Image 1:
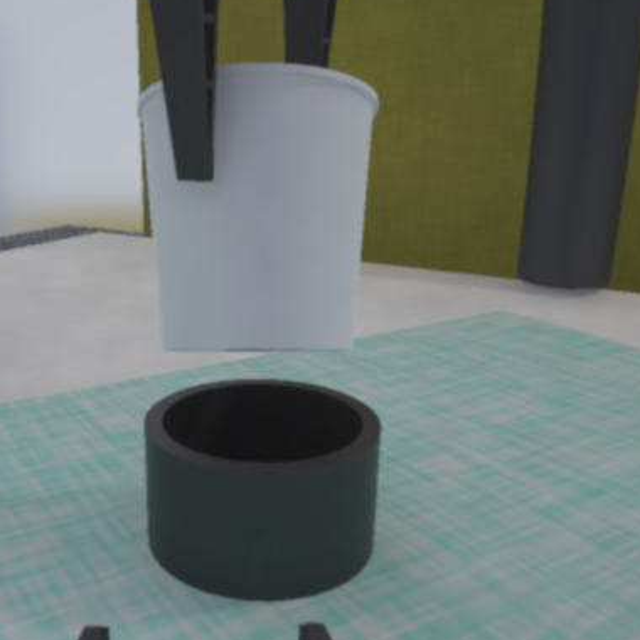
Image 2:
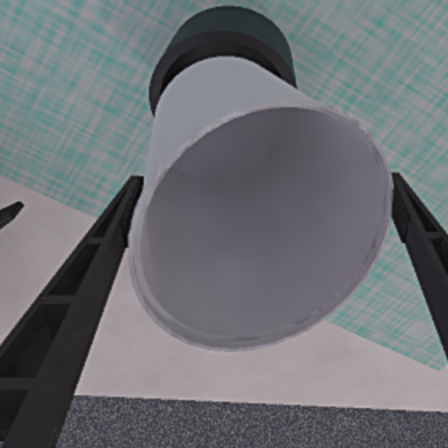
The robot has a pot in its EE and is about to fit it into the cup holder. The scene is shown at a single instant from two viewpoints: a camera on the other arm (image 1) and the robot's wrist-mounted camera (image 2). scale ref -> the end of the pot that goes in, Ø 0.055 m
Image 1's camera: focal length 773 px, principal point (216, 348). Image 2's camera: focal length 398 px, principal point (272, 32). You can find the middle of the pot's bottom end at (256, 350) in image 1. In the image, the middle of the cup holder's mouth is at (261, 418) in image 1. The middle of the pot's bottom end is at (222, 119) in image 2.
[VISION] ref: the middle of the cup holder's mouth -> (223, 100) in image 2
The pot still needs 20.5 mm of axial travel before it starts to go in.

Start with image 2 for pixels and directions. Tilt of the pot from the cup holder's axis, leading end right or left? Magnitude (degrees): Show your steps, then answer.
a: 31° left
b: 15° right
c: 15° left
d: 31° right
Leading end at (222, 119)
50 mm back along its center line: (253, 185)
If it were straight, that would be at (206, 211)
The difference has a component of 41.7 px right
At about 3.31 px/mm, that's 41.7 / 3.31 = 12.6 mm
Its tail end leans asin(12.6 / 50) = 15° that way, so its leading end points left
=> c

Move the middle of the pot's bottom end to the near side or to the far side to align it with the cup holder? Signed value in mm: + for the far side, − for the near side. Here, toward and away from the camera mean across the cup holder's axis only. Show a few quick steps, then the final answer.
Image 2: leading end at (222, 119), cup holder at (223, 100)
Image 1: leading end at (256, 350), cup holder at (261, 418)
Let g be the gap along the axis, d the offset away from image 2's camera, and s the offset to the right in image 2
s ≈ 0.9 mm
In image 2 it looks 8.1 mm out along the axis: 0.51 g + 0.86 d = 8.1
In image 1 it looks 19.8 mm out along the axis: 0.92 g - 0.22 d + 0.32 s = 19.8
Solving: g = 20.5 mm, d = -2.8 mm
=> 2.8

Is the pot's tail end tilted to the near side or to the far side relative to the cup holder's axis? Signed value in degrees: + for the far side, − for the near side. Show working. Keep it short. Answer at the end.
Leading end at (222, 119)
50 mm back along its center line: (253, 185)
If it were straight, that would be at (206, 211)
The difference has a component of 25.9 px to the near side
At about 2.64 px/mm, that's 25.9 / 2.64 = 9.8 mm
Its tail end leans asin(9.8 / 50) = 11° that way, so its leading end points to the far side
=> -11
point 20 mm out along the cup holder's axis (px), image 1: (262, 354)
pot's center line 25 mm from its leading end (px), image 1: (256, 264)
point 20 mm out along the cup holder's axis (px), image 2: (219, 124)
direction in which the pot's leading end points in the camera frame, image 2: [-0.30, -0.19, 0.93]
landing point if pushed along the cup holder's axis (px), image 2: (226, 95)
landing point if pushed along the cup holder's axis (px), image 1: (255, 415)
